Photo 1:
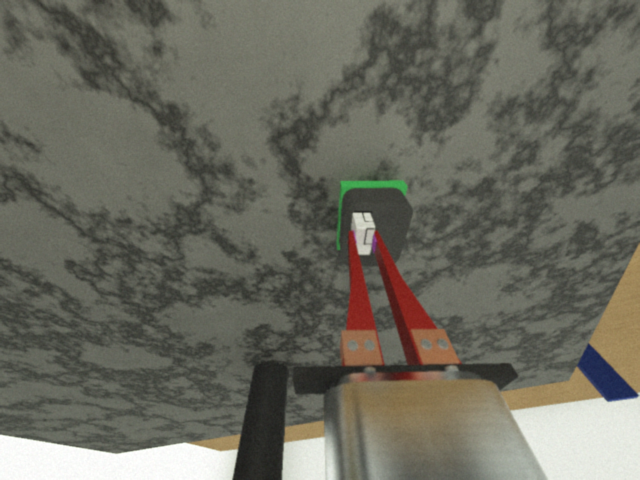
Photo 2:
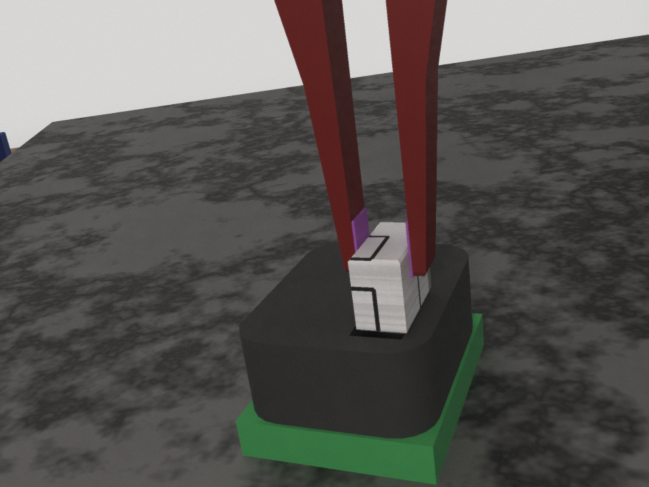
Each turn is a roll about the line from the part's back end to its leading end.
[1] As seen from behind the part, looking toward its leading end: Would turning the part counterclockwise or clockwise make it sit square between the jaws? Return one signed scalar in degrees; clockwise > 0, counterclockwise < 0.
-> 0
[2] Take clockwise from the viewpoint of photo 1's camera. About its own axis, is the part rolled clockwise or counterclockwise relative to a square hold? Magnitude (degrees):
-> 0 degrees
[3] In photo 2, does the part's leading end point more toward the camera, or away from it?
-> away
